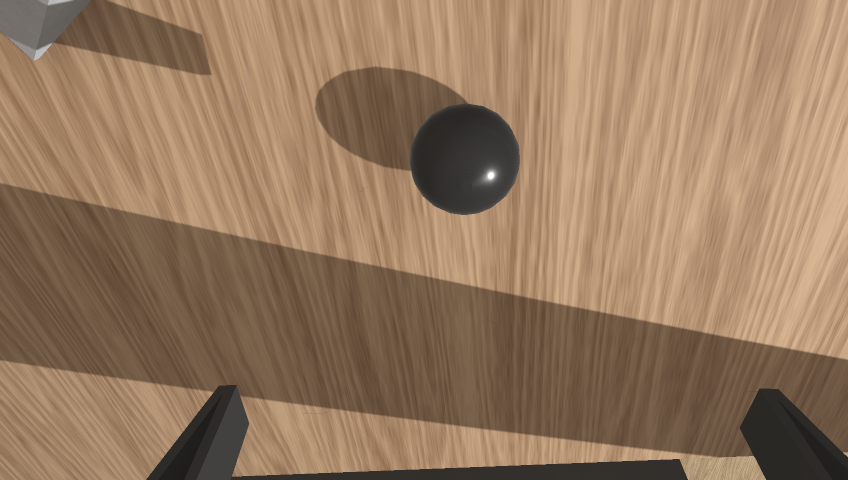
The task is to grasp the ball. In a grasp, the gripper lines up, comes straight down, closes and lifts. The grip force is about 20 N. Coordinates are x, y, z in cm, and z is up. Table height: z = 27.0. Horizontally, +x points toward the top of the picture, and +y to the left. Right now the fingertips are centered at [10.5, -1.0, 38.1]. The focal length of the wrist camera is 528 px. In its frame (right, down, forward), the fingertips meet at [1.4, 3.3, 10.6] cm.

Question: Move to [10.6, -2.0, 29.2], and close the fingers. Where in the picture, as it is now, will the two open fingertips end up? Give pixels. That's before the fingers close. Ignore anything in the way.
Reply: [351, 186] and [650, 185]

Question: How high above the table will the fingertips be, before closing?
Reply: 2.2 cm

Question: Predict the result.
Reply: It's held firmly, and lifts cleanly.
